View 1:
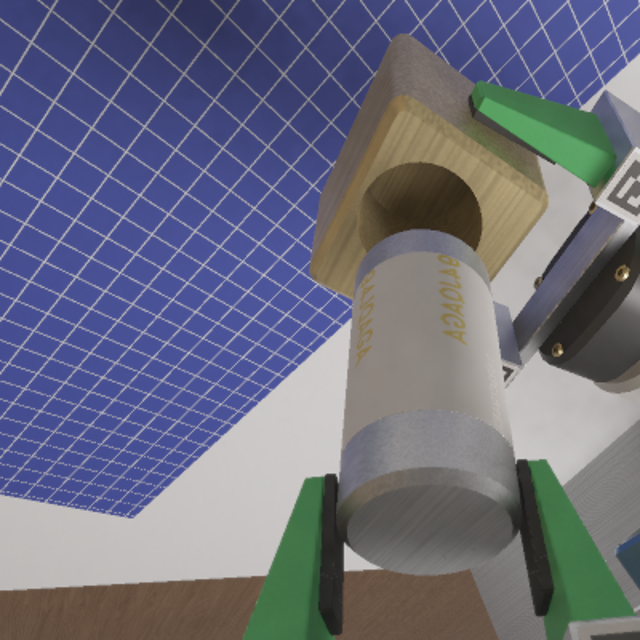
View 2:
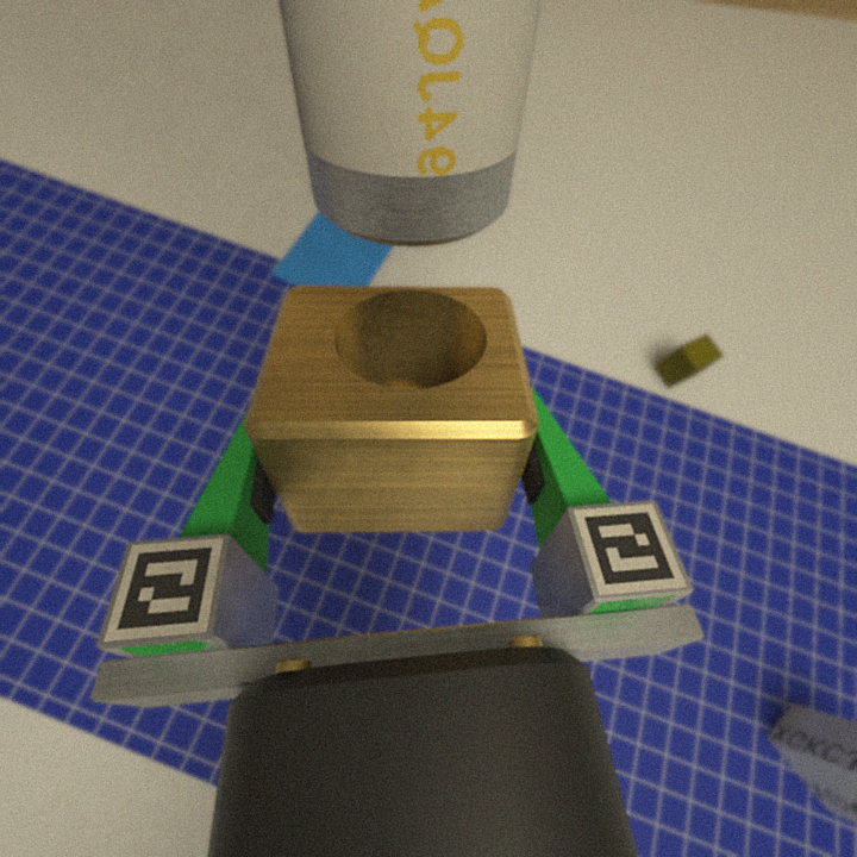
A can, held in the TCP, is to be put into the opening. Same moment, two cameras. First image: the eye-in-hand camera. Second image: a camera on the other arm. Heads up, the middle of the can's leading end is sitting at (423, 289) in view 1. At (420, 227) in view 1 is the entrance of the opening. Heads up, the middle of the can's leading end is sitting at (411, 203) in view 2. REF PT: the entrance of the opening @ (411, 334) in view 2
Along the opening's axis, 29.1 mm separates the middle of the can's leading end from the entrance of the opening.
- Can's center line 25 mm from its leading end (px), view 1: (425, 356)
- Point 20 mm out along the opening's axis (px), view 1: (421, 269)
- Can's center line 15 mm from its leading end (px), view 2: (411, 100)
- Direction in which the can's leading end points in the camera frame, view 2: [-0.02, 0.63, 0.78]
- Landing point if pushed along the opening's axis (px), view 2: (413, 334)
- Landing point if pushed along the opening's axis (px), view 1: (420, 226)
